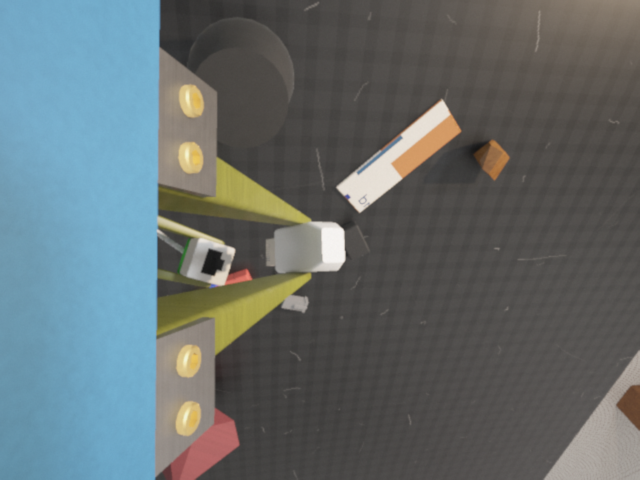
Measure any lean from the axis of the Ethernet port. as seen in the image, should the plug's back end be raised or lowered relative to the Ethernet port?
it should be lowered.
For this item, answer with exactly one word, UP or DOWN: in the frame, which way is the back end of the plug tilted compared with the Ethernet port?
UP
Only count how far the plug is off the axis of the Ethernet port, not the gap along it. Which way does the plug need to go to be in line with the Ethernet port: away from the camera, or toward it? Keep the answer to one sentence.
It needs to go toward the camera.
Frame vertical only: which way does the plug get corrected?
Toward the bottom
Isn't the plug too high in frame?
Yes
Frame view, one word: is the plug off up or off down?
up
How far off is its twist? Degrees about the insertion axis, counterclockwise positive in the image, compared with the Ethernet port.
+18
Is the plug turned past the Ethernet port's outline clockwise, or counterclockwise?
counterclockwise
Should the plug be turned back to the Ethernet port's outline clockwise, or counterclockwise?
clockwise
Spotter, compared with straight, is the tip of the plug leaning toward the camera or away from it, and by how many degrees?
Toward the camera, 2°
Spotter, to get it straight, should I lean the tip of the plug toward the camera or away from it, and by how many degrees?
Away from the camera, 2°
